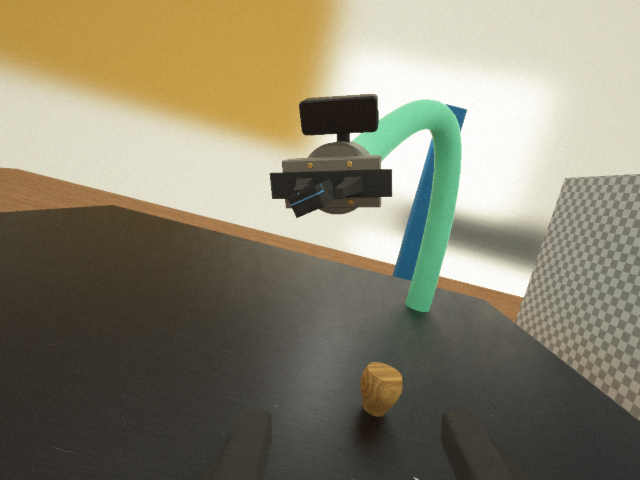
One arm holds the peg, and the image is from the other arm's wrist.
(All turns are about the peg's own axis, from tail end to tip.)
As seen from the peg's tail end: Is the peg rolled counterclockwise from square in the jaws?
no

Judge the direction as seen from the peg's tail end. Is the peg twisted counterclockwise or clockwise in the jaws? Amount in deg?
clockwise, 22°

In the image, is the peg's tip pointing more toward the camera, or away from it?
toward
